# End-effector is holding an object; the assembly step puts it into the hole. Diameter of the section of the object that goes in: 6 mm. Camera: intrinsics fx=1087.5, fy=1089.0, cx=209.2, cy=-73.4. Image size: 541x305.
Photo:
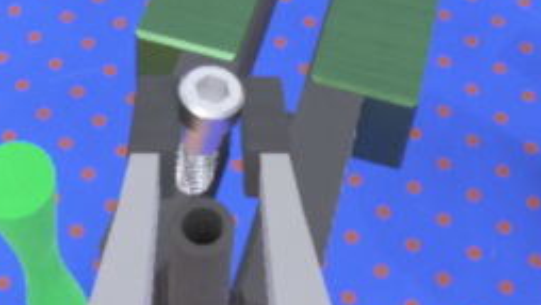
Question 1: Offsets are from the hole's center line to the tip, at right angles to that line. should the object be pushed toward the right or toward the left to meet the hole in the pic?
toward the right
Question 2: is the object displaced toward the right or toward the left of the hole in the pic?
toward the left
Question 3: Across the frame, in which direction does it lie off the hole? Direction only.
left
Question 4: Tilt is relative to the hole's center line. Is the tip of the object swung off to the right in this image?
No.
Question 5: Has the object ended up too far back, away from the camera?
Yes
